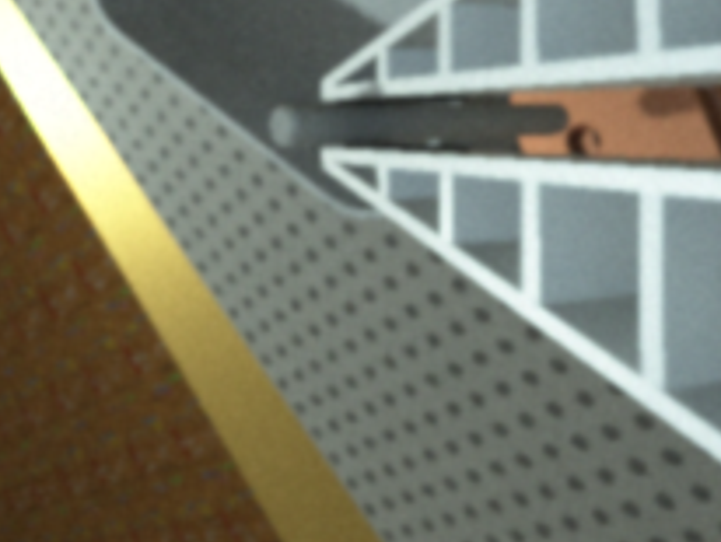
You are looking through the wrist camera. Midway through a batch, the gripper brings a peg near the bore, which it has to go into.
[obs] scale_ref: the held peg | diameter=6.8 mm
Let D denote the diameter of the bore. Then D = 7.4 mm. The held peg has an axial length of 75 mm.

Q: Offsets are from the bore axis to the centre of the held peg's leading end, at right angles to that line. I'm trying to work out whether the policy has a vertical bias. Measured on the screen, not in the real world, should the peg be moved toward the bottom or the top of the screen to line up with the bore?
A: Bottom
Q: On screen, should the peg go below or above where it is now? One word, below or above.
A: below
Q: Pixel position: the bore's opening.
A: (582, 141)
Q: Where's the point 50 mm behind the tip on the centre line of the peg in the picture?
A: (392, 123)
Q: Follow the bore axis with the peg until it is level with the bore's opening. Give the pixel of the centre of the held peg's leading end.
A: (577, 119)
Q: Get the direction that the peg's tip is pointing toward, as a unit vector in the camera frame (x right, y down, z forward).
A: [0.82, -0.01, 0.57]
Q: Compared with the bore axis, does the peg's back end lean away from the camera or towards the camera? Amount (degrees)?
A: Away, 4°
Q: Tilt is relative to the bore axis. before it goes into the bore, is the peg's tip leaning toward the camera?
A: yes
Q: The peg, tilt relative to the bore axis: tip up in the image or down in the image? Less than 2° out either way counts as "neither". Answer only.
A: neither
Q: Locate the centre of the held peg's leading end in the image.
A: (556, 119)
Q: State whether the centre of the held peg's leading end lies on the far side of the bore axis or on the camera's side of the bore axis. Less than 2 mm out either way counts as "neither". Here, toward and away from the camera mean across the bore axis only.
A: neither
